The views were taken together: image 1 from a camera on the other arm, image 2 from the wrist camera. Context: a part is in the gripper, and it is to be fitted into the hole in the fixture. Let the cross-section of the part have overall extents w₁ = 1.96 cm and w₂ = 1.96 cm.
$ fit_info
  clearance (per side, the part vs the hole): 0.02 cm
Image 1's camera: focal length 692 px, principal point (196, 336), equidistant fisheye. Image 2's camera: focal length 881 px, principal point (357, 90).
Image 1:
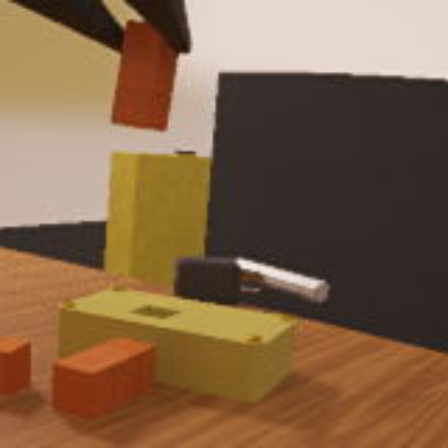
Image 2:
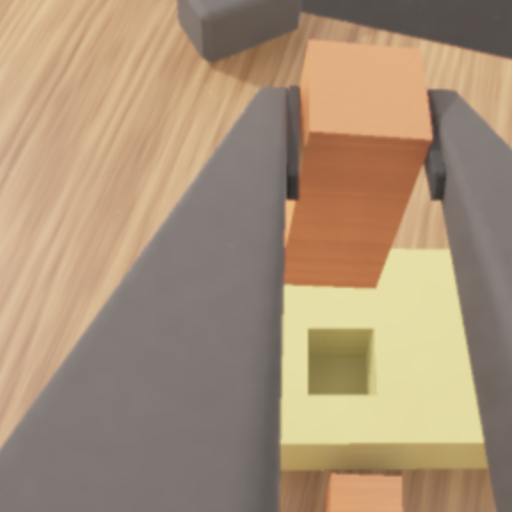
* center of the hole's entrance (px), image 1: (155, 312)
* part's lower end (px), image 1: (138, 127)
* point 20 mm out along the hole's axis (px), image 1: (158, 271)
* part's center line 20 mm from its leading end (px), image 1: (145, 85)
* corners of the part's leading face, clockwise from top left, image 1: (109, 123), (147, 128), (166, 132), (130, 127)
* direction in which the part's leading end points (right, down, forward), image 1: [-0.16, 0.96, 0.25]
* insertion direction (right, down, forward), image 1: [-0.08, 0.96, 0.27]
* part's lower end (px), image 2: (326, 244)
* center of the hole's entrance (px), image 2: (341, 360)
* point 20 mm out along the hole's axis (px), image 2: (347, 333)
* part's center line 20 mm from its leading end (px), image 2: (341, 189)
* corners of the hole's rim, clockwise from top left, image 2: (307, 327), (374, 328), (377, 395), (307, 395)
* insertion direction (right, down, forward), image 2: [-0.10, 0.61, 0.78]
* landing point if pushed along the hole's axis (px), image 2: (304, 392)
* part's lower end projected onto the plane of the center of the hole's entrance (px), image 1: (127, 311)
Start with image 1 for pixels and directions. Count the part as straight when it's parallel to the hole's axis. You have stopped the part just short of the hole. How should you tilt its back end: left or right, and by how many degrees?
Left, 5°
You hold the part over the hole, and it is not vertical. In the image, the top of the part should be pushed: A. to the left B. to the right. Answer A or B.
A
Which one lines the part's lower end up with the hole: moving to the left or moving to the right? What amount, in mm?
right, 13.8 mm
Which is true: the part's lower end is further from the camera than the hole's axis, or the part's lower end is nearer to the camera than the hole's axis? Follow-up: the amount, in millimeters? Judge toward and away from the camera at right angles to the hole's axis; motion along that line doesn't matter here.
nearer, 3.2 mm
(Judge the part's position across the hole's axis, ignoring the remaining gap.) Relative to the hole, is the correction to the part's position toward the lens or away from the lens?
Away from the lens
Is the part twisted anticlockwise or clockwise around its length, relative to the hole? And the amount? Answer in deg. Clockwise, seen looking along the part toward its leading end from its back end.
0°
